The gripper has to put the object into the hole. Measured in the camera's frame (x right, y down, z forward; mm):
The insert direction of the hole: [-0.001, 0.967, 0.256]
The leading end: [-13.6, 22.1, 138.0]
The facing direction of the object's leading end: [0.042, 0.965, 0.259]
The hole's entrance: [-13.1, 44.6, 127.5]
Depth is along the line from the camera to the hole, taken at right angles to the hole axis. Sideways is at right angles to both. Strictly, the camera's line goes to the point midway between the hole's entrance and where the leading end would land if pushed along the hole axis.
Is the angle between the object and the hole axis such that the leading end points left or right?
Right

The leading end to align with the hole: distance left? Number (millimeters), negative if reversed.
1.3

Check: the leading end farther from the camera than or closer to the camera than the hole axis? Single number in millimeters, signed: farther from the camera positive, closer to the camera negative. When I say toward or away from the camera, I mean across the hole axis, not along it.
15.9
